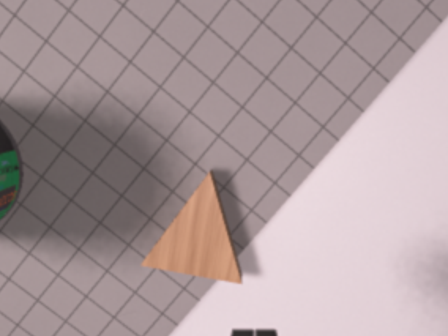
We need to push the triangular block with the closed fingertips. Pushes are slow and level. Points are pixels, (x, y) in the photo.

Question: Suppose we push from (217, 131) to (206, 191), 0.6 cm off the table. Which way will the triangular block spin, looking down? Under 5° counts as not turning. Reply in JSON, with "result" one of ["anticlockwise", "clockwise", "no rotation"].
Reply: {"result": "no rotation"}
